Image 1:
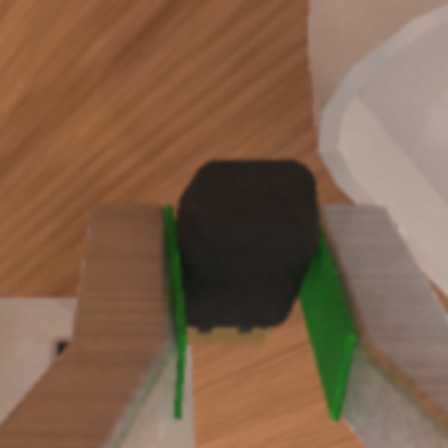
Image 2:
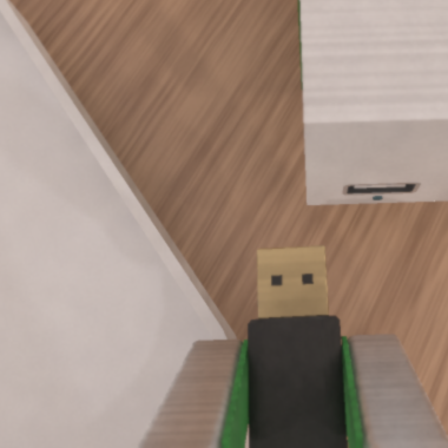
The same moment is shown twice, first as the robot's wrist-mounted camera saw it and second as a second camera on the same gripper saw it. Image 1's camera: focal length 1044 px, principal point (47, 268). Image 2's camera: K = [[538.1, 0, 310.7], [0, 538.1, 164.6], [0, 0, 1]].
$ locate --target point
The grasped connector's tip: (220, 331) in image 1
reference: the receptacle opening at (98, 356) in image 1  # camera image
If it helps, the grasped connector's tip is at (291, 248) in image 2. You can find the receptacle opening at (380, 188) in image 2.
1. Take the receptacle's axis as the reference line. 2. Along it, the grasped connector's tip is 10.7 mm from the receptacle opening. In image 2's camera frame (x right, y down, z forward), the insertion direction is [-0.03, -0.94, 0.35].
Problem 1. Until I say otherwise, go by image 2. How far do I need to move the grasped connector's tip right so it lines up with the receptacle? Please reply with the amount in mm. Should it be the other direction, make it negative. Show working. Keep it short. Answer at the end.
Leading end at (291, 248), receptacle at (380, 188)
Gap along the axis ≈ 10.7 mm
Pushed straight in, it lands at (290, 191)
Its miss has a component of 90.4 px left
Scale that way ≈ 5.38 px/mm
Offset = 90.4 / 5.38 = 16.8 mm
Final answer: 16.8

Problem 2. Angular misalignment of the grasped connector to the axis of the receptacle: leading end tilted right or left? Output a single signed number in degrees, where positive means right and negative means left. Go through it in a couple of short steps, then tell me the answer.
Leading end at (291, 248)
30 mm back along its center line: (298, 434)
If it were straight, that would be at (295, 435)
The difference has a component of 2.7 px right
At about 6.21 px/mm, that's 2.7 / 6.21 = 0.4 mm
Its tail end leans asin(0.4 / 30) = 1° that way, so its leading end points left
Final answer: -1

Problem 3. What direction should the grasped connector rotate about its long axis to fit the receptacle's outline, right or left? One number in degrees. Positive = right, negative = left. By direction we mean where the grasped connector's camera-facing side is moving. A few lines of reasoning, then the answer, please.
Across its leading end, its midline runs from (258, 250) to (324, 247)
Matched to the receptacle, that would run from (258, 250) to (324, 247)
So it's rolled about 0°
Final answer: 0
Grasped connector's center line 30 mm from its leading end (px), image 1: (246, 227)
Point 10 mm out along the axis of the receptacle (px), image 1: (98, 332)
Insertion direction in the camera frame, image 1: [0.03, 0.42, 0.91]
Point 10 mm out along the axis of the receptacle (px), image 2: (385, 241)
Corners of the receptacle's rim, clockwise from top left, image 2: (348, 185), (416, 183), (411, 191), (346, 193)
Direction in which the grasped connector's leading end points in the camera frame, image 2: [-0.05, -0.95, 0.32]
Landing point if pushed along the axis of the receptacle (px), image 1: (211, 357)

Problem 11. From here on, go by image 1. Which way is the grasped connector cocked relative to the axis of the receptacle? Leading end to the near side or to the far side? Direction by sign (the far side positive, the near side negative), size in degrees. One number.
-1
